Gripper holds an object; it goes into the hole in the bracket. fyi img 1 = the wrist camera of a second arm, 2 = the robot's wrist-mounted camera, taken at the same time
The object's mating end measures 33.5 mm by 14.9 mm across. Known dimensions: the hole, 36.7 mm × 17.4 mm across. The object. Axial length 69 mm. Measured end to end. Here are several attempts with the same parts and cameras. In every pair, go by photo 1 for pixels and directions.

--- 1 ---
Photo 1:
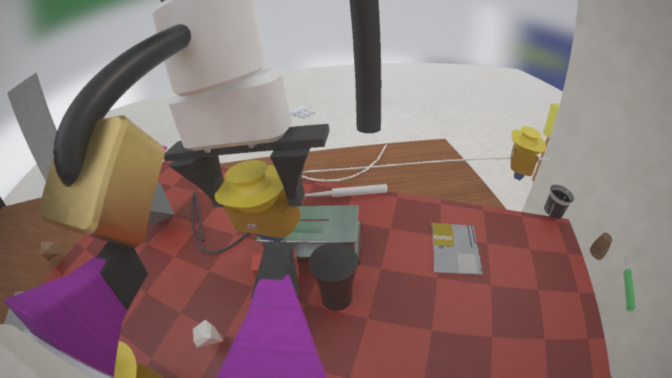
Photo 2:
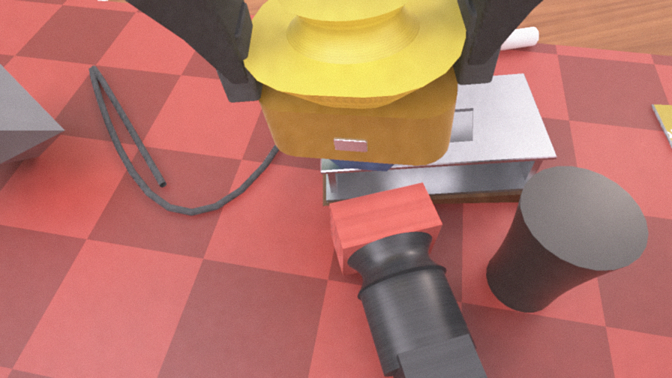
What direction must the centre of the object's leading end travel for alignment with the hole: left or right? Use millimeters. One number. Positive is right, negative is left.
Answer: 32.0
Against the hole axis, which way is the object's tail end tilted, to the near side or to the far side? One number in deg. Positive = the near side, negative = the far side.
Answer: -1
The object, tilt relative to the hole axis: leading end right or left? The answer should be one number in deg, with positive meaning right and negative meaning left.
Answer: 2
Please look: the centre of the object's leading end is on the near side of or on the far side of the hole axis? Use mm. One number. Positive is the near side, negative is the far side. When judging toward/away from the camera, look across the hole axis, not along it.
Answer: 3.2
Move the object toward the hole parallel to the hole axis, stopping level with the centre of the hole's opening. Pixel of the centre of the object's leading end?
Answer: (274, 239)
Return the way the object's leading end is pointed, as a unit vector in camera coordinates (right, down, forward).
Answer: [0.16, 0.79, 0.59]

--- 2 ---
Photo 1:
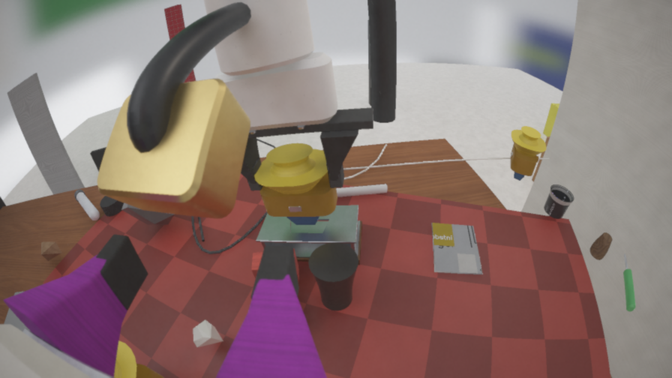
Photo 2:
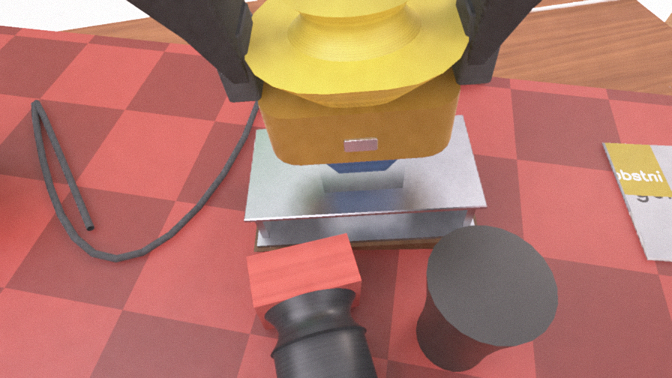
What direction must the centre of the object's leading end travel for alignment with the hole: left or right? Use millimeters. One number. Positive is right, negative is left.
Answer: 0.0
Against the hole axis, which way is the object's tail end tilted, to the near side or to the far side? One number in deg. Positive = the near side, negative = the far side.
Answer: 0
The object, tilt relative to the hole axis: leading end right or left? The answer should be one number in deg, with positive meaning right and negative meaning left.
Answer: 0
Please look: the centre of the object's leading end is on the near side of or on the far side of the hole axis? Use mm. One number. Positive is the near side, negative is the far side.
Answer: 0.0
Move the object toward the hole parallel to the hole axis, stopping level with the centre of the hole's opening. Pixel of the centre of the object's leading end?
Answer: (307, 225)
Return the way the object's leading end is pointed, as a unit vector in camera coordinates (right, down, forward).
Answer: [0.12, 0.79, 0.60]

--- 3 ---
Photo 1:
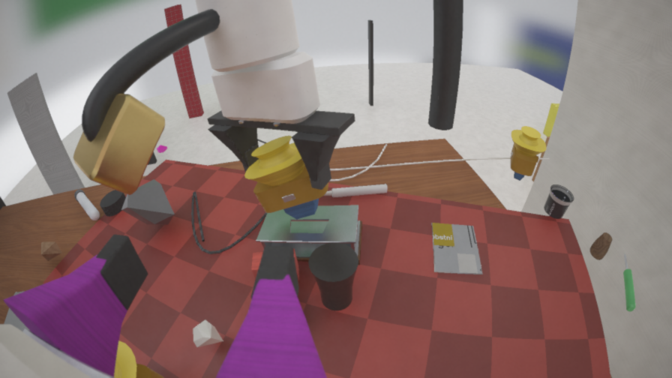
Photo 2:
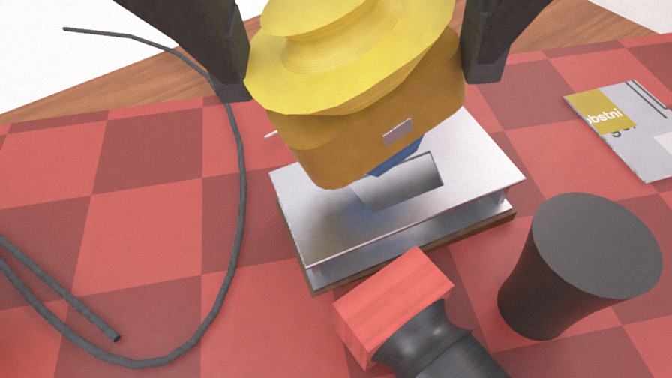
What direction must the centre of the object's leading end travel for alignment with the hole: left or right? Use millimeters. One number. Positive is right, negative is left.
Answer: -1.2
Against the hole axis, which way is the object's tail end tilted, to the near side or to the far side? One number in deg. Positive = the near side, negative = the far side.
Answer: -9
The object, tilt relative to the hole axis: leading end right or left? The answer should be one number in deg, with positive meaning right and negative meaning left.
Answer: 11
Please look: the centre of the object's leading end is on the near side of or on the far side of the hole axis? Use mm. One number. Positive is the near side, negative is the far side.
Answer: -5.6
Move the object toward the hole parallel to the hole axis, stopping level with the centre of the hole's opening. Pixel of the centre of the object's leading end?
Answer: (308, 221)
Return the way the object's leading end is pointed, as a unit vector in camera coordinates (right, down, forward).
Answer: [0.35, 0.81, 0.48]
